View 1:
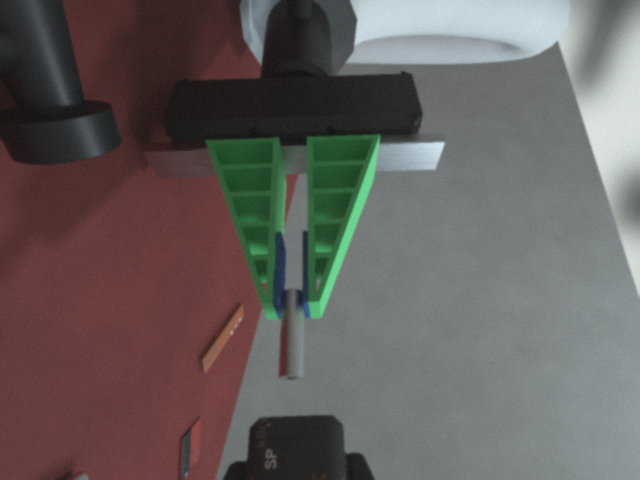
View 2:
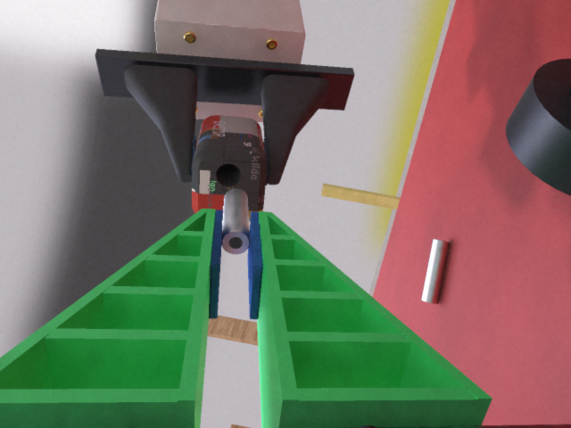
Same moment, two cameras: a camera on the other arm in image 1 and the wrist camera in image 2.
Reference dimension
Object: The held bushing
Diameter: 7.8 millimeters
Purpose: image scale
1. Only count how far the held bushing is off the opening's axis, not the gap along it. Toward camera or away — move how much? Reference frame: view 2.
3.7 mm toward the camera.
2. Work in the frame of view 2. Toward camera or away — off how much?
3.7 mm away from the camera.
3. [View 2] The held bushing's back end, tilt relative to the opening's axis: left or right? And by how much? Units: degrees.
0°
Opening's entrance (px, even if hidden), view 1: [298, 418]
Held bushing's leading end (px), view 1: [290, 378]
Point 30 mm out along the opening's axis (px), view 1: [299, 317]
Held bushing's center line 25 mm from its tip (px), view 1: [292, 303]
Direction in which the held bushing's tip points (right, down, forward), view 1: [0.03, 0.84, -0.54]
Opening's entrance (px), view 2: [228, 175]
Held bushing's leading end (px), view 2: [236, 199]
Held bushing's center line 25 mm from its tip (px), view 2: [235, 236]
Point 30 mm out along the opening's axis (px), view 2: [226, 213]
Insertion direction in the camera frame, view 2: [-0.11, -0.45, 0.88]
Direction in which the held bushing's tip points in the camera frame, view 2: [-0.11, -0.45, 0.88]
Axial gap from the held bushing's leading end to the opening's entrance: 11.6 mm
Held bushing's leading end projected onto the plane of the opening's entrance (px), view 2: [236, 185]
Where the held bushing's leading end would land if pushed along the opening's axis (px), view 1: [290, 419]
